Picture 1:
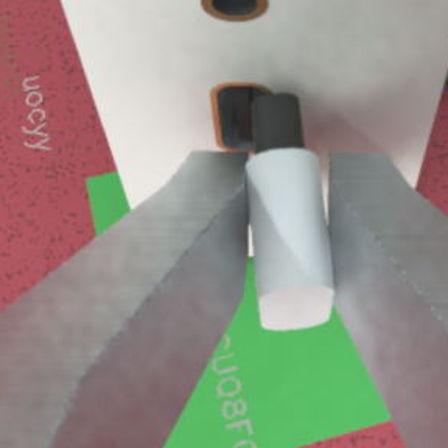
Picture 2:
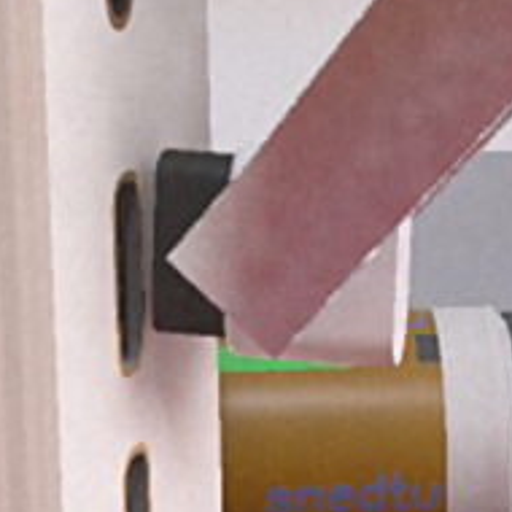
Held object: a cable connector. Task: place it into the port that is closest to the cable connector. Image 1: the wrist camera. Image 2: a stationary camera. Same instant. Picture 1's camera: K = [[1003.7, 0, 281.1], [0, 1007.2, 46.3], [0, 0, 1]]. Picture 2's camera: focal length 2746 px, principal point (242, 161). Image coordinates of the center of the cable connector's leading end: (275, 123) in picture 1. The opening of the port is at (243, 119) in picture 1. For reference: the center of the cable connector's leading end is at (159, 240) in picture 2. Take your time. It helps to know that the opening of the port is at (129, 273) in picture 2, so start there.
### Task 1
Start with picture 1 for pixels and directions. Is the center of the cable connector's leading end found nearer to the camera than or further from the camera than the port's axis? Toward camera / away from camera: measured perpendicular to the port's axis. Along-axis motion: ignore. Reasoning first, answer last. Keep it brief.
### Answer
Picture 1: leading end at (275, 123), port at (243, 119)
Picture 2: leading end at (159, 240), port at (129, 273)
Let g be the gap along the axis, d the offset away from picture 1's camera, and s the offset to the right in picture 1
s ≈ 5.2 mm
In picture 1 it looks 0.4 mm out along the axis: 0.89 g + 0.46 d - 0.01 s = 0.4
In picture 2 it looks -4.3 mm across the axis (down is positive): 0.97 d - 0.23 s = -4.3
Solving: g = 2.2 mm, d = -3.2 mm
Answer: nearer
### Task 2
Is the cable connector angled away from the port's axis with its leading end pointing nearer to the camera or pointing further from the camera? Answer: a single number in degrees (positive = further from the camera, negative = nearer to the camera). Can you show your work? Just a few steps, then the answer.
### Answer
If it were straight, the cable connector would be seen about 63° from end-on
It's seen about 66° from end-on
Its back end leans 66 - 63 = 3° further from the camera, so its leading end points nearer to the camera
Answer: -3
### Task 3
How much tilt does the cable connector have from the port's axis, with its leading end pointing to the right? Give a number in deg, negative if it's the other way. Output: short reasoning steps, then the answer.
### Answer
Leading end at (275, 123)
20 mm back along its center line: (288, 244)
If it were straight, that would be at (273, 242)
The difference has a component of 15.8 px to the right
At about 6.62 px/mm, that's 15.8 / 6.62 = 2.4 mm
Its back end leans asin(2.4 / 20) = 7° that way, so its leading end points to the left
Answer: -7
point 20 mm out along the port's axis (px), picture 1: (238, 235)
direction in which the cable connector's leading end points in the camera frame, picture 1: [-0.10, -0.88, 0.47]
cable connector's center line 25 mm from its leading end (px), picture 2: (362, 256)
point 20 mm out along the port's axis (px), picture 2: (287, 282)
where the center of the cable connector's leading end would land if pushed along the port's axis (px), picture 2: (143, 239)
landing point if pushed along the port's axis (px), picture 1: (275, 111)
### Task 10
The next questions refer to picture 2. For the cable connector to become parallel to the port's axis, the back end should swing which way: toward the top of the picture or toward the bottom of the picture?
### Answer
up
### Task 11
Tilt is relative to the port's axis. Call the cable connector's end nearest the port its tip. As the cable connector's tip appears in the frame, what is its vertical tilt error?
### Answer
Tip tilted up
